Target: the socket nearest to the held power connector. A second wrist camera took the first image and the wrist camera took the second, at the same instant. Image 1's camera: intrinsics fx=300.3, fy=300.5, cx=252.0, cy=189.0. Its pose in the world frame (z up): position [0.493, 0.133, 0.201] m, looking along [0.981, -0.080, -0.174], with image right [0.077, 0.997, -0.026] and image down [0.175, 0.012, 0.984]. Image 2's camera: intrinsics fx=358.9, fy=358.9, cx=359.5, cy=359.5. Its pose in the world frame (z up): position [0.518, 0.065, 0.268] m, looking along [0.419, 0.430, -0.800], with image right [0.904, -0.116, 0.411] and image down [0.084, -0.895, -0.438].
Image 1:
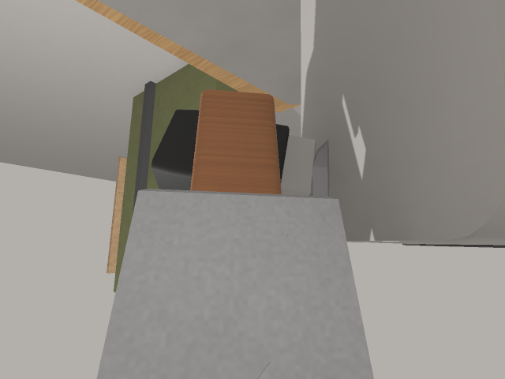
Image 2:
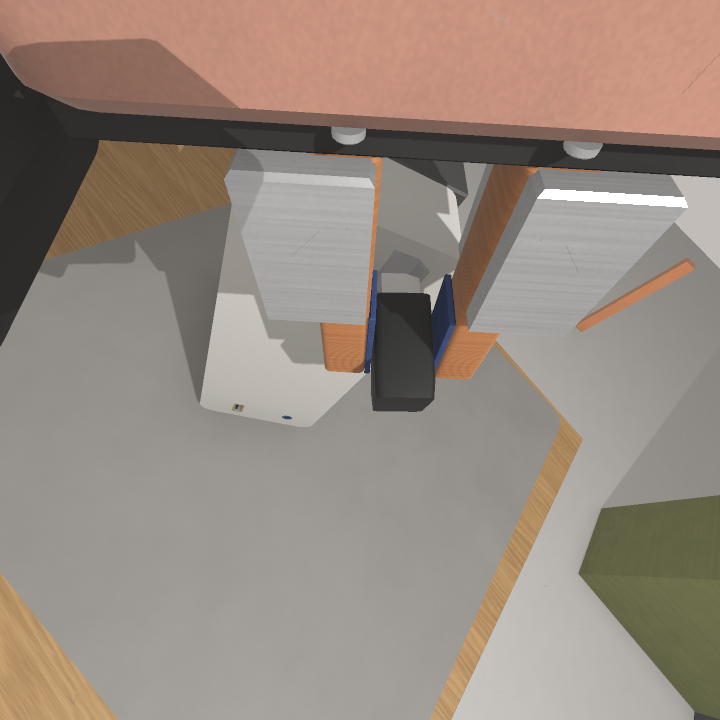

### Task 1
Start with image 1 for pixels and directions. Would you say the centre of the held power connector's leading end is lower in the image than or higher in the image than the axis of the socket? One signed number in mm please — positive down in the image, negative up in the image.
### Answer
-1.3
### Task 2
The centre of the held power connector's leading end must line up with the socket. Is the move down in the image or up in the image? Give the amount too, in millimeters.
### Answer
1.3 mm down
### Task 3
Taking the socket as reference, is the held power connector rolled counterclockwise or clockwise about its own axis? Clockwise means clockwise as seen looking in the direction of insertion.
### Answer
Counterclockwise
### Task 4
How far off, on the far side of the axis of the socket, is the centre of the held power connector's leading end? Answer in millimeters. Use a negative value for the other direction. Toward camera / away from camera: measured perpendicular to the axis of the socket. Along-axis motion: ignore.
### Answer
0.3
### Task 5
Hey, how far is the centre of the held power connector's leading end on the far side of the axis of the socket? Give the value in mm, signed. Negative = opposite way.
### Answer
0.3
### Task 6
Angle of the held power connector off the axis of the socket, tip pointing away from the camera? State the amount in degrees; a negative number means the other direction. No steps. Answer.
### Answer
-9.1
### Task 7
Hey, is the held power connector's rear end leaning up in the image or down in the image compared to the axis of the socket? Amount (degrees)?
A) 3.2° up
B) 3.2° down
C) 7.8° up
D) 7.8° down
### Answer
C
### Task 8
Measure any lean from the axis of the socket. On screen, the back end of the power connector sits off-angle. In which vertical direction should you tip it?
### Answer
Down
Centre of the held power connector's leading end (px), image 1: [308, 178]
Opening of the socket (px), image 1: [319, 183]
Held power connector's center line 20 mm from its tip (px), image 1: [243, 166]
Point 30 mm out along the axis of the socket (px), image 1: [220, 178]
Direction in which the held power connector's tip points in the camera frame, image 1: [0.98, 0.19, -0.05]
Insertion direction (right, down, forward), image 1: [0.99, 0.04, 0.10]
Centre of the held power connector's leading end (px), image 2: [397, 287]
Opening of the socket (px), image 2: [399, 278]
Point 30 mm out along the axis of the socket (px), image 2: [399, 347]
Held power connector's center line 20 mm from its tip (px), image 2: [399, 338]
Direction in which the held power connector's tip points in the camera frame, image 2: [0.01, -0.95, 0.31]
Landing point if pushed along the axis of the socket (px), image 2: [397, 280]
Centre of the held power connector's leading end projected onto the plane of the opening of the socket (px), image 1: [319, 179]
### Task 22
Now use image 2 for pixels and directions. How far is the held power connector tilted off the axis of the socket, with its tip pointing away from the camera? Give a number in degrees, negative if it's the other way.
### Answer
-11.9
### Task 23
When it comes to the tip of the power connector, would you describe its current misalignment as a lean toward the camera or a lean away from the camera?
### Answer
Toward
